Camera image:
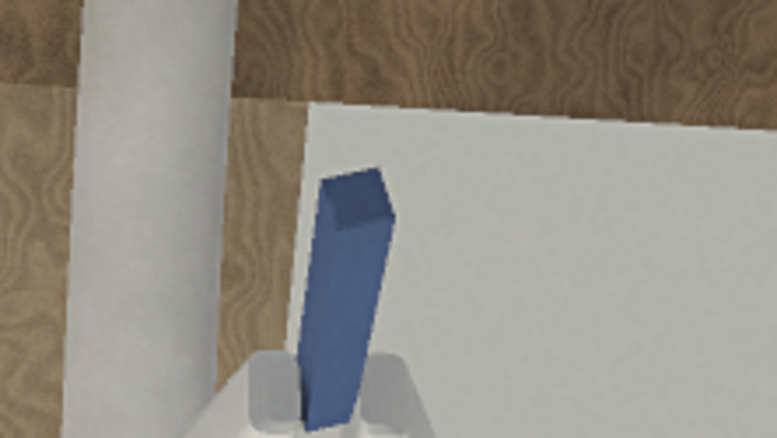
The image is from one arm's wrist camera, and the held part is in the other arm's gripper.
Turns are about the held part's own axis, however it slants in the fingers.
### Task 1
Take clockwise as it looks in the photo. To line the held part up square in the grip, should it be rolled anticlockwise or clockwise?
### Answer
clockwise
